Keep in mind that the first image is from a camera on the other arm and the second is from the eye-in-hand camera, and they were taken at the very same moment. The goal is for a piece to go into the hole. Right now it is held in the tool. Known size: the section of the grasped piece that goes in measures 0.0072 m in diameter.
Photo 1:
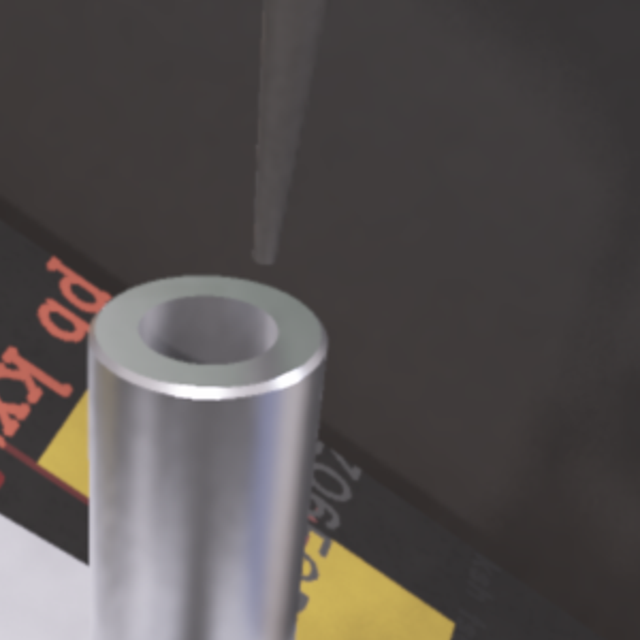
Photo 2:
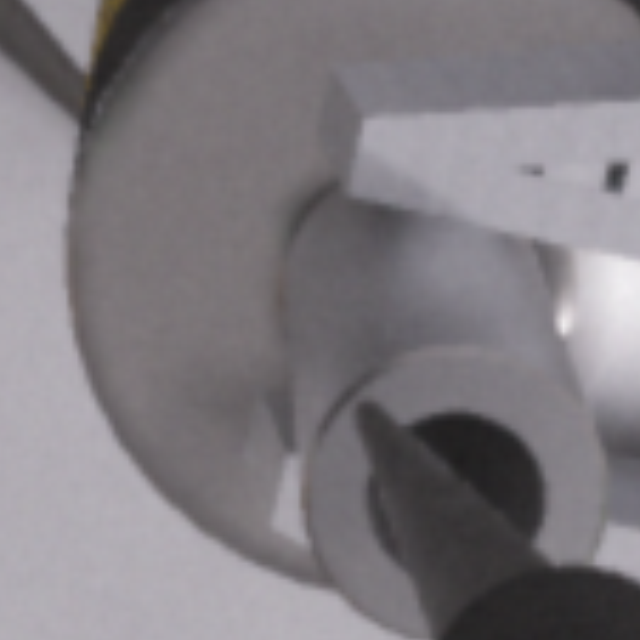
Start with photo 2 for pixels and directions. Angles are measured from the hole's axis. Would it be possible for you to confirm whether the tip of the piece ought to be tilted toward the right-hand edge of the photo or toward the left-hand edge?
It ought to be tilted toward the right-hand edge.
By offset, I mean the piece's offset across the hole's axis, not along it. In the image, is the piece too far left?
Yes
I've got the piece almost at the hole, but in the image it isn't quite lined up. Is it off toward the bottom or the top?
top
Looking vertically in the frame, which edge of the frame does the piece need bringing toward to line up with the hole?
The bottom edge
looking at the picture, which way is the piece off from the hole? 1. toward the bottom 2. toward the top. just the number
2
